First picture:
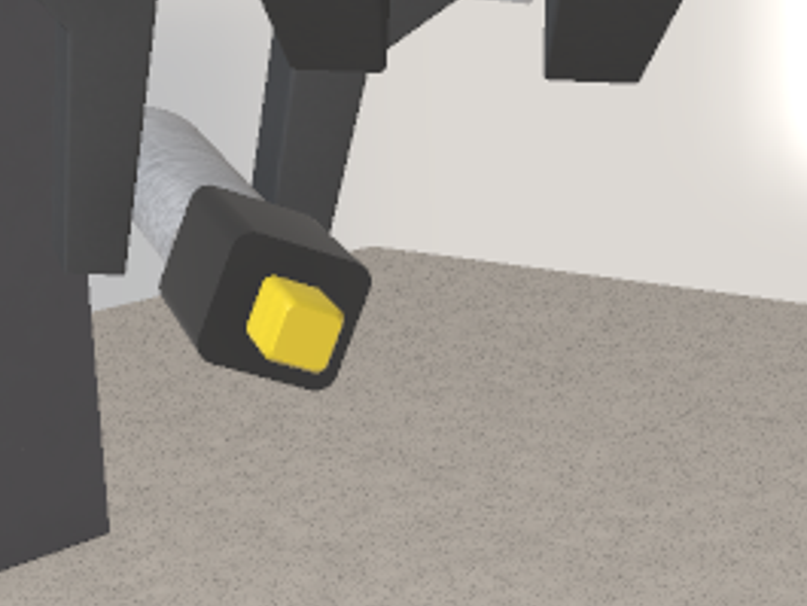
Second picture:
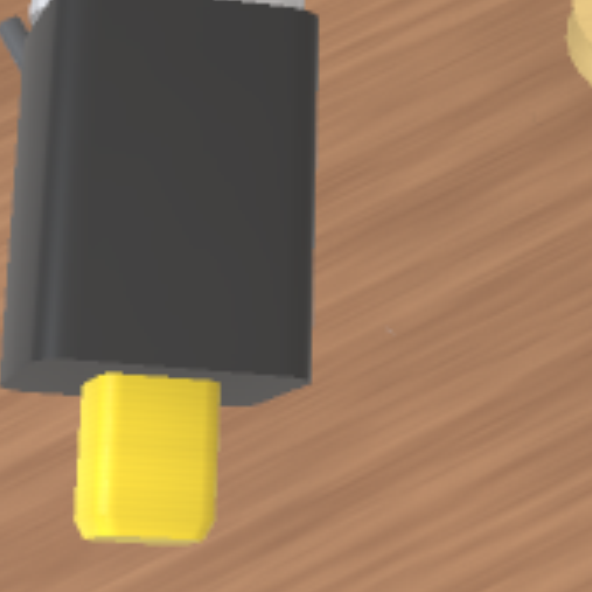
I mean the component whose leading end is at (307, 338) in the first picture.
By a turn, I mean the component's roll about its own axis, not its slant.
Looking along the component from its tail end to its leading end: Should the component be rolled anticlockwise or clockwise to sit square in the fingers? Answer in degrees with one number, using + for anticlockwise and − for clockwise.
-13
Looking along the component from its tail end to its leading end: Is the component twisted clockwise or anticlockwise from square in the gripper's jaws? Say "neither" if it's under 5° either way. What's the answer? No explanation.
anticlockwise
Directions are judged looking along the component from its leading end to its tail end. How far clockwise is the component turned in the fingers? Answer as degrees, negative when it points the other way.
13
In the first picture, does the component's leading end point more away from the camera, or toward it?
toward
